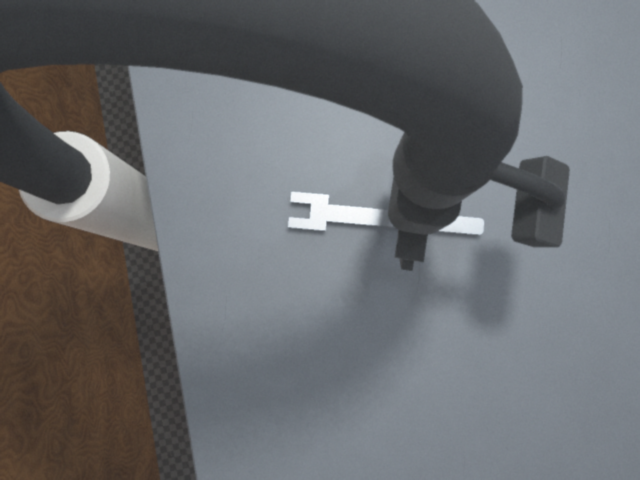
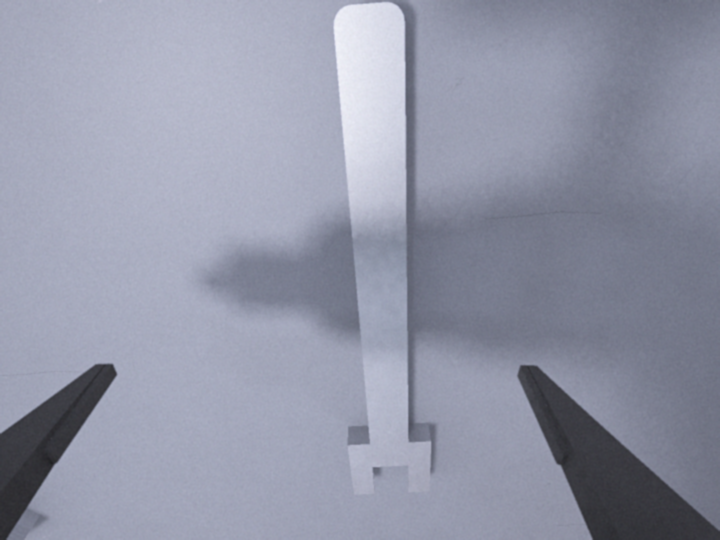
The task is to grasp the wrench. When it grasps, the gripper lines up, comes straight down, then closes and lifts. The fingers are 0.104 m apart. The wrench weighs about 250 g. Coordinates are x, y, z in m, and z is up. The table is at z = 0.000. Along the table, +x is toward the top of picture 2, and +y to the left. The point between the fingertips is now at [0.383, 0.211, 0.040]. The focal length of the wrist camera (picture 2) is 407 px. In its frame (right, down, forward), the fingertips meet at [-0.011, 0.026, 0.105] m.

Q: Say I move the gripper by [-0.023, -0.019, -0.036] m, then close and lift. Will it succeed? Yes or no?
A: Yes

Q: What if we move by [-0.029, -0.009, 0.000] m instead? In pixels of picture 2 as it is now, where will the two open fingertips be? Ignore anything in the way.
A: [176, 439] and [527, 439]

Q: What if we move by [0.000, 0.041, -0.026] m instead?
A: [26, 307] and [359, 309]

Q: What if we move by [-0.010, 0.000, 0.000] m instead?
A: [128, 396] and [510, 397]

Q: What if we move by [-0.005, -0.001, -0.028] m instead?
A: [168, 317] and [489, 319]

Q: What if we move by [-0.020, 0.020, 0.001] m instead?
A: [66, 424] and [435, 425]

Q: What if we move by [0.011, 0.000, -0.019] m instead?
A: [137, 292] and [503, 294]

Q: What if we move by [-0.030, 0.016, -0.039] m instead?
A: [149, 351] and [425, 352]

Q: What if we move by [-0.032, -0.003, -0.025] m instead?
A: [189, 384] and [484, 385]
